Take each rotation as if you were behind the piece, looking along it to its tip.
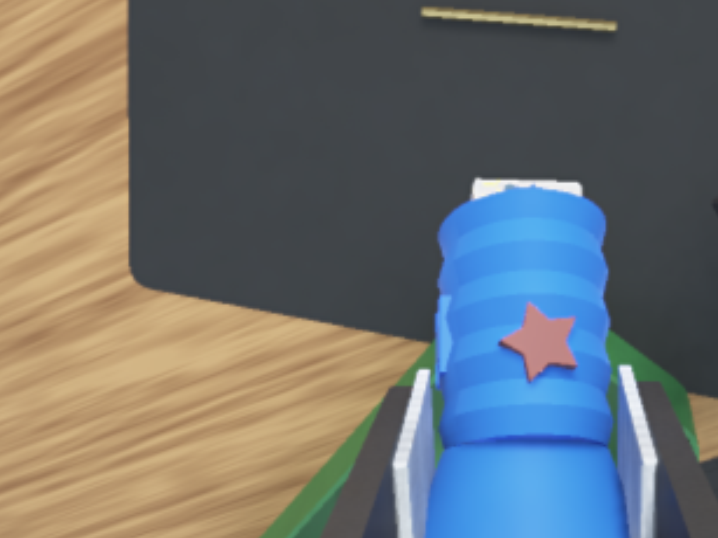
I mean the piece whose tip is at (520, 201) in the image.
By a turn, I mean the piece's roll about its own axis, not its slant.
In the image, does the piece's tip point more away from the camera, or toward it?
Away
